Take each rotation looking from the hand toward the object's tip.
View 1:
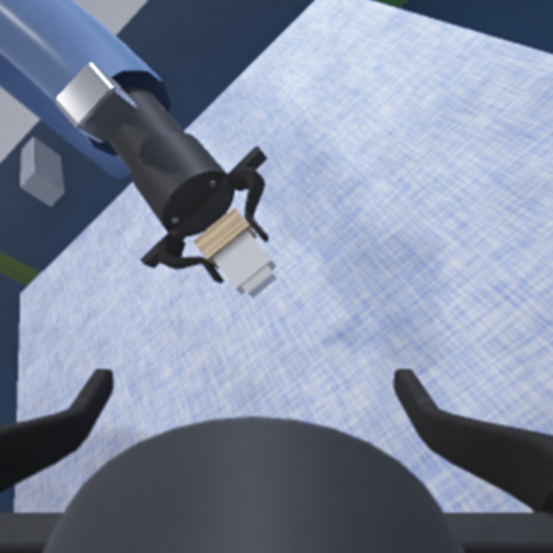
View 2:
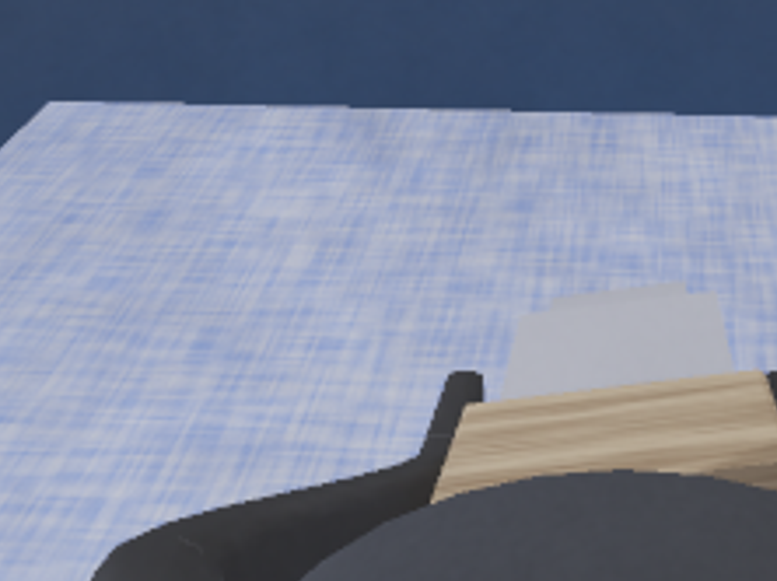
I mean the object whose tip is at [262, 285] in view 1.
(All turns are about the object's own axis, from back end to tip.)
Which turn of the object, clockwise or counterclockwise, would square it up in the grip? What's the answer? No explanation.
Clockwise

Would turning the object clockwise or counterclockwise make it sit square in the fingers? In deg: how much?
8° clockwise
